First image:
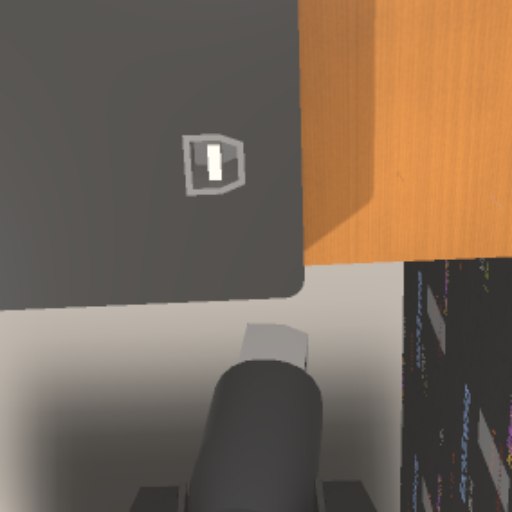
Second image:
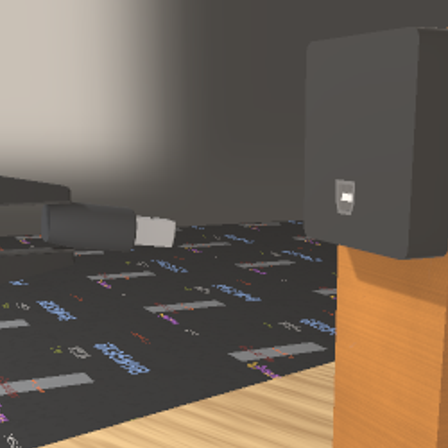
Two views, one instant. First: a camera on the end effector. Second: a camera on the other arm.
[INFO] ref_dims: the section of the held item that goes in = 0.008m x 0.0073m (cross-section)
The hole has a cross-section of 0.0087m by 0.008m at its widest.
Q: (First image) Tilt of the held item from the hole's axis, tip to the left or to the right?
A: right
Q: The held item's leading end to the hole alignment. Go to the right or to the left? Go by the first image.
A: left
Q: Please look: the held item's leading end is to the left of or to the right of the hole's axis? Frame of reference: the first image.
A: right
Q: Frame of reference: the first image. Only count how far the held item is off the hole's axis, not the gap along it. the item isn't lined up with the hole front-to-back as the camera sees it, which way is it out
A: back, away from the camera
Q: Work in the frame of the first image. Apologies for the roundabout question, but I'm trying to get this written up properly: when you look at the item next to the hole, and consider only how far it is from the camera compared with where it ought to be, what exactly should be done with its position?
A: Move it closer to the camera
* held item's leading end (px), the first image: (278, 351)
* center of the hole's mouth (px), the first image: (214, 164)
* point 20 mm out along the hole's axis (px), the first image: (211, 209)
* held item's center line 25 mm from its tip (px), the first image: (255, 484)
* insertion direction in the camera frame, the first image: [-0.02, -0.40, 0.92]
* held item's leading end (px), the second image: (170, 233)
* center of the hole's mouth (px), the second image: (344, 197)
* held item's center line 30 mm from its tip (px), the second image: (65, 224)
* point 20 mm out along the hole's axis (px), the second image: (287, 199)
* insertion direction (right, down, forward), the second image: [0.89, -0.14, 0.44]
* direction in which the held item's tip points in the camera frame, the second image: [0.88, -0.01, 0.47]
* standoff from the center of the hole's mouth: 56.0 mm
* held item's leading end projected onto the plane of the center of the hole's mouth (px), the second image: (337, 224)
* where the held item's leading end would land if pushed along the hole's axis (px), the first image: (265, 184)
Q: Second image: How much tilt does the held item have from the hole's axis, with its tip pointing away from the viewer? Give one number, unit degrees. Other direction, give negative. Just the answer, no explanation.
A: 0.5
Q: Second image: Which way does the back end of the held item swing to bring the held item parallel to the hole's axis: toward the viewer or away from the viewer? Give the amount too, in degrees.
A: away, 0.5°
